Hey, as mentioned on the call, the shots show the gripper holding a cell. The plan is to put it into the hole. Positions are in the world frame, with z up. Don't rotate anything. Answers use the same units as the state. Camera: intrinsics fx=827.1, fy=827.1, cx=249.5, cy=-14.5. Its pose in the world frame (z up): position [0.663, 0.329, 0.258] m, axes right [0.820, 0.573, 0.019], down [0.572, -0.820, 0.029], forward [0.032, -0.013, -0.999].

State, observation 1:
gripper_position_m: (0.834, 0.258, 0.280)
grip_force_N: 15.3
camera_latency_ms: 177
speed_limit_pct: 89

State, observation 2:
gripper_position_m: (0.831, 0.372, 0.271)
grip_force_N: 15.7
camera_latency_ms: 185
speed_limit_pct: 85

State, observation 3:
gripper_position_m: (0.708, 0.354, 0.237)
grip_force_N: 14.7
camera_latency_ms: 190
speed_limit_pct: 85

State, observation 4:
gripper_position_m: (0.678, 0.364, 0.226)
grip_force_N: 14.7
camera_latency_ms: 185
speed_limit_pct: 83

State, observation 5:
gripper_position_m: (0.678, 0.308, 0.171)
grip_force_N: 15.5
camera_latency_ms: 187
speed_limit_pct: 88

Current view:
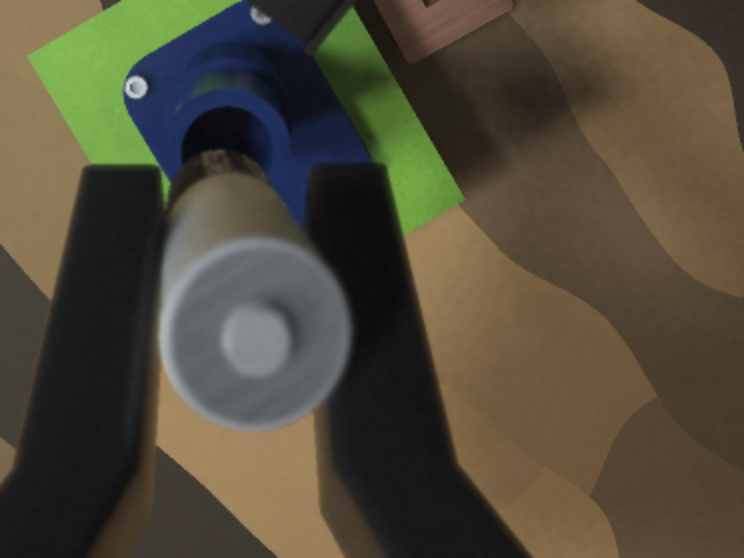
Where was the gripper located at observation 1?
(0.834, 0.258, 0.280)
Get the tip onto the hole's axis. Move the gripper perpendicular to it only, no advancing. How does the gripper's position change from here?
(0.001, 0.000, 0.000)
